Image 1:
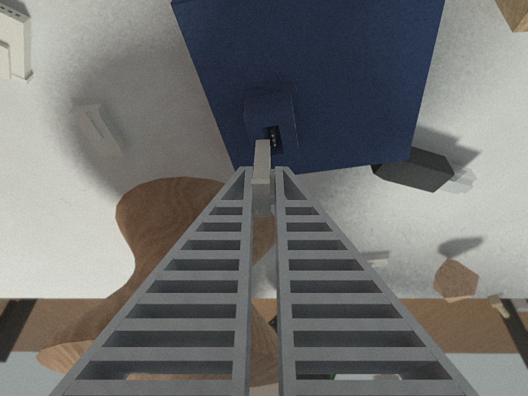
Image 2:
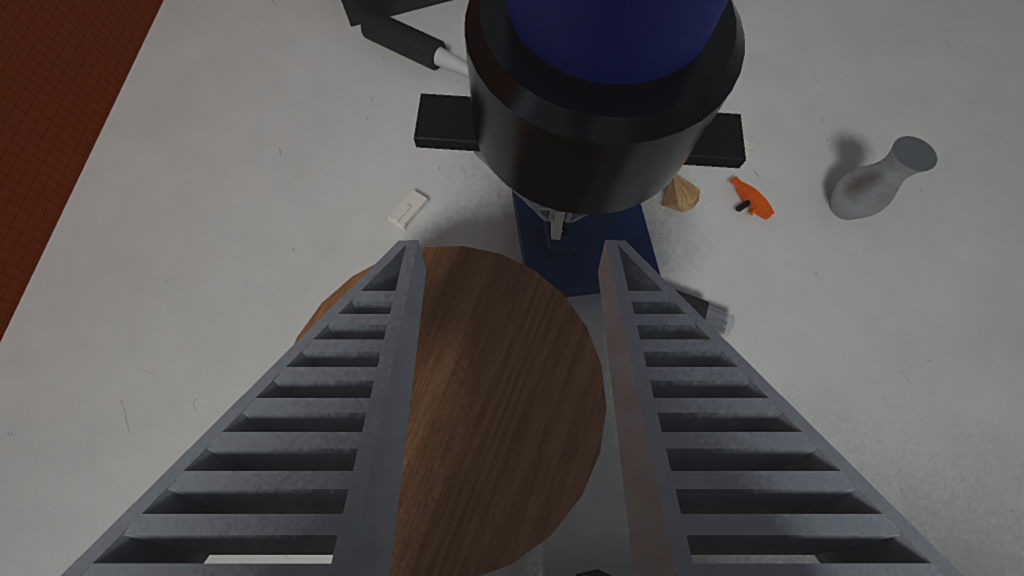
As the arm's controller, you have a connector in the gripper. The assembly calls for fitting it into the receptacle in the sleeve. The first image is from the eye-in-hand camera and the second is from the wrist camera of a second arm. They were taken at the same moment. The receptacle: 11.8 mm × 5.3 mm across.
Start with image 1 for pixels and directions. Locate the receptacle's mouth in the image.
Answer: (273, 141)
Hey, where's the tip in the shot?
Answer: (263, 153)
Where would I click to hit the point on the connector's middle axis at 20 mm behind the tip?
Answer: (261, 192)
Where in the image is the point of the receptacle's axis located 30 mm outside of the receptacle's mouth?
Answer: (274, 215)
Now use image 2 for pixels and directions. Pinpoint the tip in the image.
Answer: (555, 231)
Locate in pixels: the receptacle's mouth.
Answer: (561, 224)
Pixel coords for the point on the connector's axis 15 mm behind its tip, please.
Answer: (558, 213)
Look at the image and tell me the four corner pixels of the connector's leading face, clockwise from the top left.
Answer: (550, 222), (559, 222), (560, 240), (551, 239)
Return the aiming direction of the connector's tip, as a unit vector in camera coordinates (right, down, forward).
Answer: [0.00, 0.49, 0.87]
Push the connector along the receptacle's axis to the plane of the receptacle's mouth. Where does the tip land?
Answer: (555, 232)
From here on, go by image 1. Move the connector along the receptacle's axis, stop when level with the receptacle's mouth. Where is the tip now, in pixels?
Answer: (263, 151)
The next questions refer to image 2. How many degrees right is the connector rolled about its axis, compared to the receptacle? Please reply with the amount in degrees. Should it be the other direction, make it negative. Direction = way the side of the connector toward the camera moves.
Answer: -9
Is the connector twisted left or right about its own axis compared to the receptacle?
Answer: left
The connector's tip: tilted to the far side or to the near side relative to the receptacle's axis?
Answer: near side
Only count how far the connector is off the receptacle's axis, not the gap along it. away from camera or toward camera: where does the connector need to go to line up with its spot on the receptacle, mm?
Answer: away from camera, 5 mm
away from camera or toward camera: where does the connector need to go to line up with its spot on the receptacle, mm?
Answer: away from camera, 5 mm
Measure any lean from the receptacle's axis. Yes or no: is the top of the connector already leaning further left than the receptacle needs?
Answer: yes
